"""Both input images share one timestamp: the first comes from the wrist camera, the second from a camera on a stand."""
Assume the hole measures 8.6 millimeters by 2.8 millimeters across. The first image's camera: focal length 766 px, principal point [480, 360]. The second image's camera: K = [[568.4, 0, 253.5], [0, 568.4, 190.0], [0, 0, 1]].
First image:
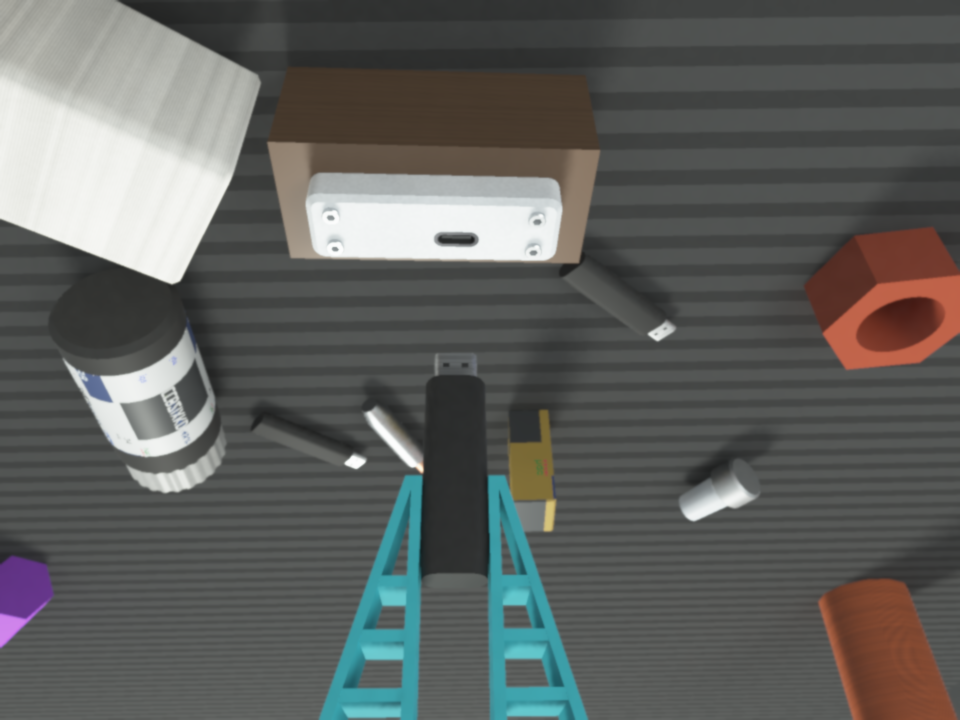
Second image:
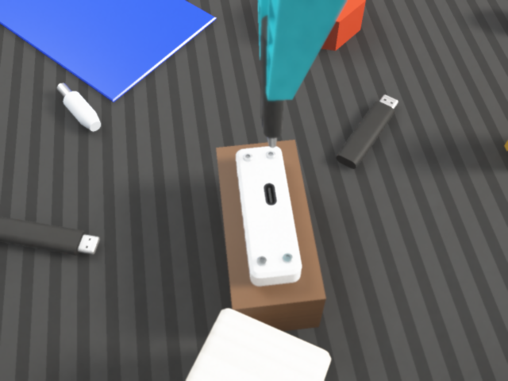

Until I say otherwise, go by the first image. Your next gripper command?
It's lined up and straight, so push it straight in.
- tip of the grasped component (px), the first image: [455, 356]
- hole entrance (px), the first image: [456, 239]
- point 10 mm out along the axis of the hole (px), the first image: [456, 270]
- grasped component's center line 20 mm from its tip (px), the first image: [455, 440]
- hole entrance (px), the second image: [270, 194]
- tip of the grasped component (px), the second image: [271, 138]
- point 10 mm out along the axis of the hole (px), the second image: [270, 179]
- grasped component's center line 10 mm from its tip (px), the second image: [271, 119]
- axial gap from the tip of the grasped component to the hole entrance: 34 mm
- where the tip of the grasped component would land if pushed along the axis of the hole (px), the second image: [270, 194]
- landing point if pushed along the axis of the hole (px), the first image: [456, 239]
